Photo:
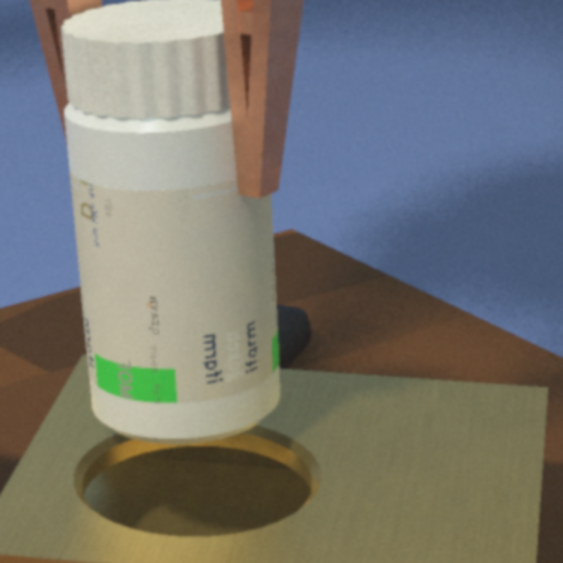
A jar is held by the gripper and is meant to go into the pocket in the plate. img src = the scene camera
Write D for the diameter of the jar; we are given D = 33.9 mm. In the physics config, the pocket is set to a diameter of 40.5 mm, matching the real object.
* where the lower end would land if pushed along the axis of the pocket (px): (187, 434)
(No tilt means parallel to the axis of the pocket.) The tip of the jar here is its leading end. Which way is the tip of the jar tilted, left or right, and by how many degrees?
Right, 3 degrees
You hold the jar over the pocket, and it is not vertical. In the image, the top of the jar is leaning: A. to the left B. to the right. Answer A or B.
A
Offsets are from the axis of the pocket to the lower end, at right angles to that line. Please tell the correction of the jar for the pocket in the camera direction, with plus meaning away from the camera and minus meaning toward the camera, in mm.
-15.4 mm
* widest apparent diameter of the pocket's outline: 231 px
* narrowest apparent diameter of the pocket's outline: 110 px
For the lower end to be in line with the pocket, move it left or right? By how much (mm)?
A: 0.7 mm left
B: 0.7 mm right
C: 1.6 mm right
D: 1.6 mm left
C
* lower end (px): (186, 409)
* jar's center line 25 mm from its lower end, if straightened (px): (184, 280)
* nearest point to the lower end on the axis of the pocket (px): (196, 448)
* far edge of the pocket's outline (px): (196, 422)
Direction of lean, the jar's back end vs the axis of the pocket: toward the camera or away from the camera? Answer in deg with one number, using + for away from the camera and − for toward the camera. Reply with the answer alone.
+2
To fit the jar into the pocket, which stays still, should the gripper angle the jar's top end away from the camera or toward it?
Angle the top end 2 degrees toward the camera.
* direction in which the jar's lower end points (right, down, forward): [0.06, 0.89, 0.46]
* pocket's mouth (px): (197, 474)
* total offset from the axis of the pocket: 15.4 mm
